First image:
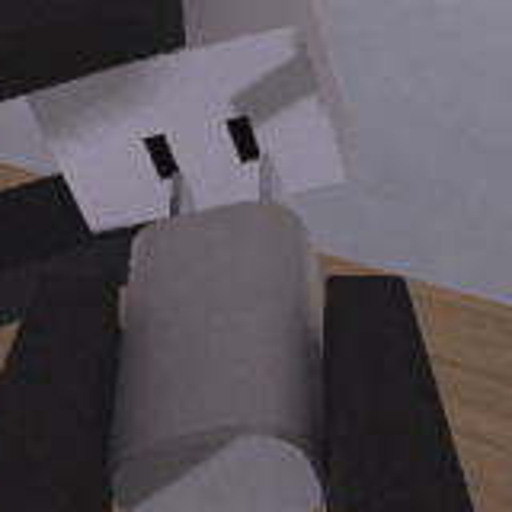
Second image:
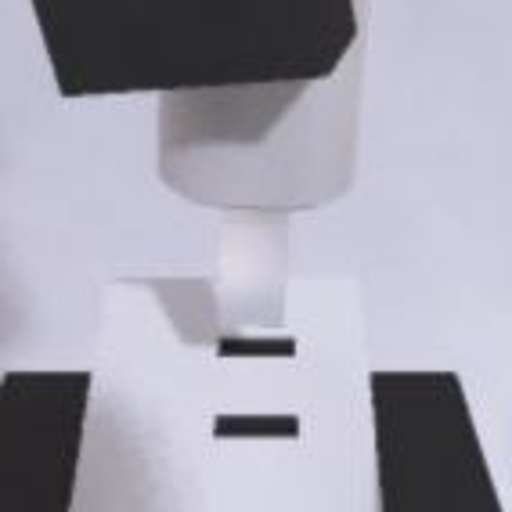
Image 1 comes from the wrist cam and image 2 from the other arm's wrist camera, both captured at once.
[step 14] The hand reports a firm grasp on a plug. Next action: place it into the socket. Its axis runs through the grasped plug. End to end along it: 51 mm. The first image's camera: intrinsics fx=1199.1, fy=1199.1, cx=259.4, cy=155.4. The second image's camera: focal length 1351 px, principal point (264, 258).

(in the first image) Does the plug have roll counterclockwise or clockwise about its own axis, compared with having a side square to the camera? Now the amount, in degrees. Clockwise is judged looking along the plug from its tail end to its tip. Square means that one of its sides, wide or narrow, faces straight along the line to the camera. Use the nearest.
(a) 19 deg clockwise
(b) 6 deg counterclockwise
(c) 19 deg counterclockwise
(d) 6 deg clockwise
c
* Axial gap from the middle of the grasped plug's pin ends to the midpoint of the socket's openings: 8.8 mm
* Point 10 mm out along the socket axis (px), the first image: (197, 192)
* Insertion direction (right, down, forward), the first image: [0.03, -0.62, 0.79]
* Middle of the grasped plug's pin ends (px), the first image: (227, 177)
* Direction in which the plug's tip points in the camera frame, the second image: [-0.04, 0.84, 0.54]
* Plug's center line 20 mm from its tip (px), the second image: (258, 108)
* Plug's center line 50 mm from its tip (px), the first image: (218, 479)

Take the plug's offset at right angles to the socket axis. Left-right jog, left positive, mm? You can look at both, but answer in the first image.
4.0 mm
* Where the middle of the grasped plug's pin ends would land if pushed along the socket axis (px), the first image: (231, 139)
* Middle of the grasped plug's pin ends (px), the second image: (251, 288)

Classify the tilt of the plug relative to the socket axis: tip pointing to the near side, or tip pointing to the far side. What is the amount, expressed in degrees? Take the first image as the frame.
Near side, 2 deg

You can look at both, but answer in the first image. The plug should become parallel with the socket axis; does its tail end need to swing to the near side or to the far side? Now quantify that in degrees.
Near side, 2 deg

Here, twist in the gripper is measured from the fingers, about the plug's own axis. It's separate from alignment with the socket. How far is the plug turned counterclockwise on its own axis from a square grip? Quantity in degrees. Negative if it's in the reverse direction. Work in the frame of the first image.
17
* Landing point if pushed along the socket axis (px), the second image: (251, 357)

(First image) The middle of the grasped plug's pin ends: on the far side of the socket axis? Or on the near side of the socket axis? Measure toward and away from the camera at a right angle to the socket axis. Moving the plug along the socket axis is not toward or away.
Near side

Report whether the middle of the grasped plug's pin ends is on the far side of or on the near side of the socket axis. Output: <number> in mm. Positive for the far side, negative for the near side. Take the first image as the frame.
-2.2
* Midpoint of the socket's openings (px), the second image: (256, 385)
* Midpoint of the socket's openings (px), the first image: (202, 148)

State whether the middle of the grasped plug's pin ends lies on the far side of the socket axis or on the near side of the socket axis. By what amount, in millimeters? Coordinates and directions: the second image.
Far side, 4.5 mm

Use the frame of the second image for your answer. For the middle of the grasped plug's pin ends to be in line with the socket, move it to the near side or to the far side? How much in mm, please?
Near side, 4.5 mm
